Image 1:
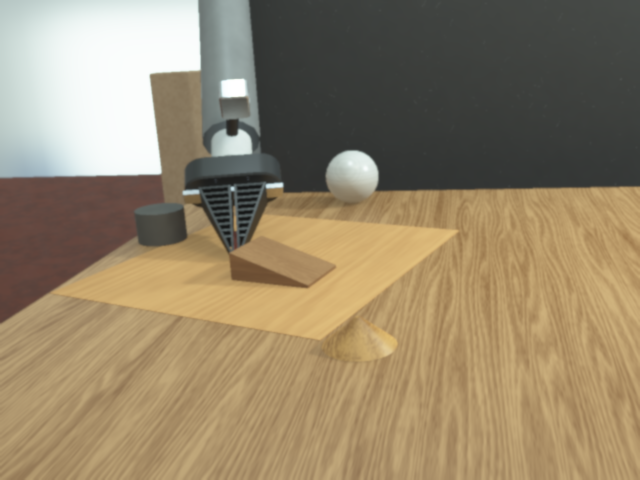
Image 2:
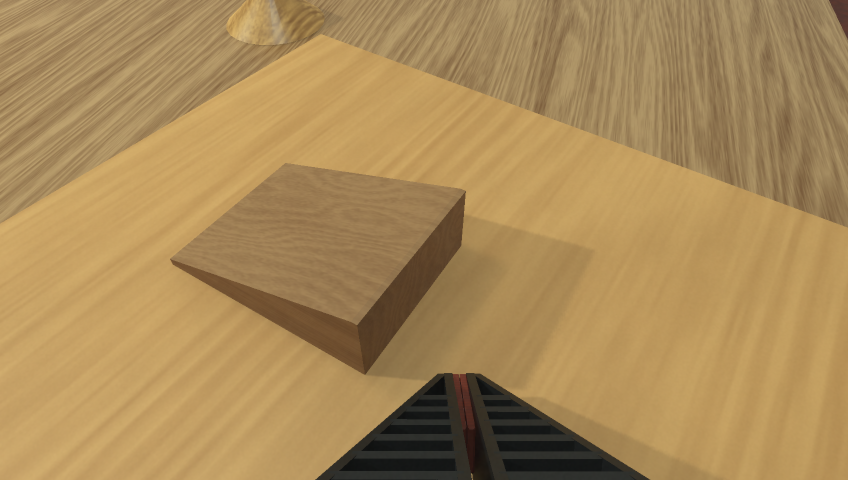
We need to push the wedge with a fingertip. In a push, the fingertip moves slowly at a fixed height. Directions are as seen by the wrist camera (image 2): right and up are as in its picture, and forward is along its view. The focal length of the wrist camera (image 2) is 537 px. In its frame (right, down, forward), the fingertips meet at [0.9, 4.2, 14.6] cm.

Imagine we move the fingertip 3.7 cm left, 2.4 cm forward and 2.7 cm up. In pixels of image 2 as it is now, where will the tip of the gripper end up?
[337, 285]

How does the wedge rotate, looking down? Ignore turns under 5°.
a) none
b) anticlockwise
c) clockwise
c

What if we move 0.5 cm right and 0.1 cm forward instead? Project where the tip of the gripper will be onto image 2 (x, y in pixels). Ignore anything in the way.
[477, 392]

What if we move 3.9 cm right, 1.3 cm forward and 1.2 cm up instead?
[588, 338]
